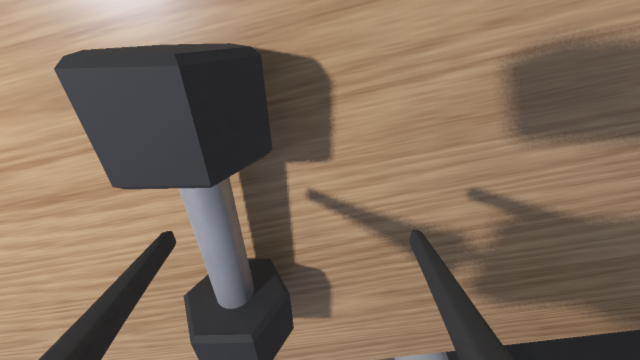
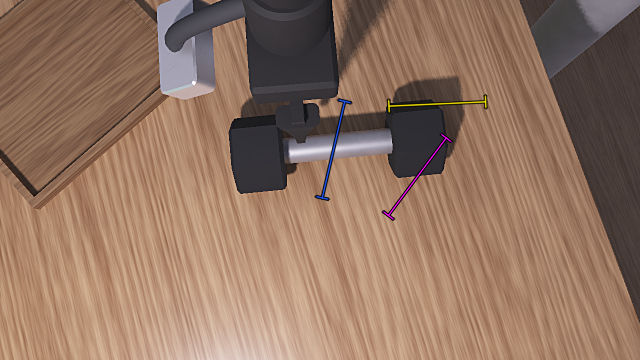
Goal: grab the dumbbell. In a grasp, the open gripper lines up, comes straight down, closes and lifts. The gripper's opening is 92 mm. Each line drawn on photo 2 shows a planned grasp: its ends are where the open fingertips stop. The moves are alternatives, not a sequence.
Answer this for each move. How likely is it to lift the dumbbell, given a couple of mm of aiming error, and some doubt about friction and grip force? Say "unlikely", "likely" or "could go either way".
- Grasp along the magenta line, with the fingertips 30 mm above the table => unlikely
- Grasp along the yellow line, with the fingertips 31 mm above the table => unlikely
